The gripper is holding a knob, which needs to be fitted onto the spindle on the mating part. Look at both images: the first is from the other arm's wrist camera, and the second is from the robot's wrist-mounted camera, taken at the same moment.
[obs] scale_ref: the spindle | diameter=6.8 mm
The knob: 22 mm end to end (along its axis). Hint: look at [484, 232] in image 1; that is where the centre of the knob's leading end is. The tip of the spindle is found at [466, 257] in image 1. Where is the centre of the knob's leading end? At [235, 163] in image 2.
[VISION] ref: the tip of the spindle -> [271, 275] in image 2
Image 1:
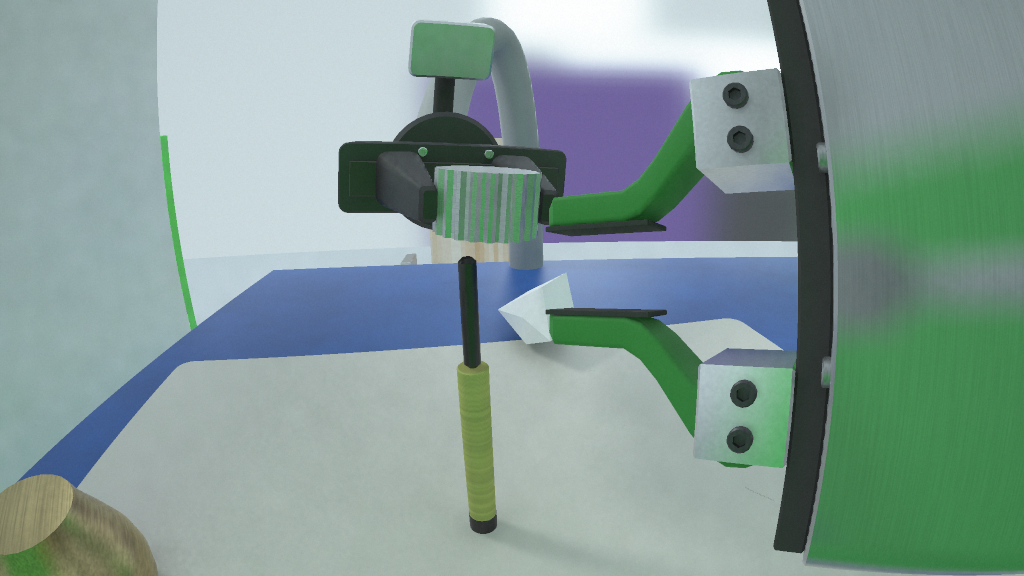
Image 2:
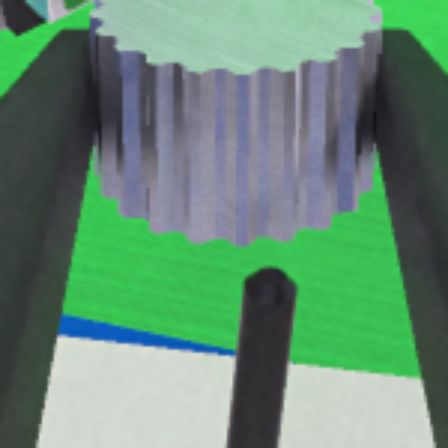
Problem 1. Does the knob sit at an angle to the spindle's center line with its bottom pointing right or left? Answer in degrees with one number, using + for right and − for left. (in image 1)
-4.9

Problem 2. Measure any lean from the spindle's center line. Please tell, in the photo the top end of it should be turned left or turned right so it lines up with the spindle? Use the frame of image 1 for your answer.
left

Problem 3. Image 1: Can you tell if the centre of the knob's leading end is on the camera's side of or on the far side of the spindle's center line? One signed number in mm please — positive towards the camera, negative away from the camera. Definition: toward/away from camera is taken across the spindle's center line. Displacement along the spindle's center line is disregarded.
7

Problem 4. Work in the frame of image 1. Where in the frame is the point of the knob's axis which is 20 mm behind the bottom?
[488, 173]

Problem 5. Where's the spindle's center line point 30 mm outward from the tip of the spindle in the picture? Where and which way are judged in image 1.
[463, 174]

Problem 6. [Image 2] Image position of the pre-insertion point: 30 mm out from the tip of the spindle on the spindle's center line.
[297, 55]

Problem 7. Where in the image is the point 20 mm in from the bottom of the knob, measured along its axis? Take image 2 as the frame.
[235, 18]

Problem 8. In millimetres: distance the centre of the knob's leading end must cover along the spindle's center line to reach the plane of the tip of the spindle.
10 mm

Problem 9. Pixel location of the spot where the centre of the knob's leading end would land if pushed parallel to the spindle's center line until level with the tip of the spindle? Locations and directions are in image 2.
[227, 234]

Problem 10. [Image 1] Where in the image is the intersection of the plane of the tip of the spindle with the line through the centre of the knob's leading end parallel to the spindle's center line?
[486, 261]

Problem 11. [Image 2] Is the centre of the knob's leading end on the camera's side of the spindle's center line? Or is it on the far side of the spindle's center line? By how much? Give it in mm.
far side, 8 mm
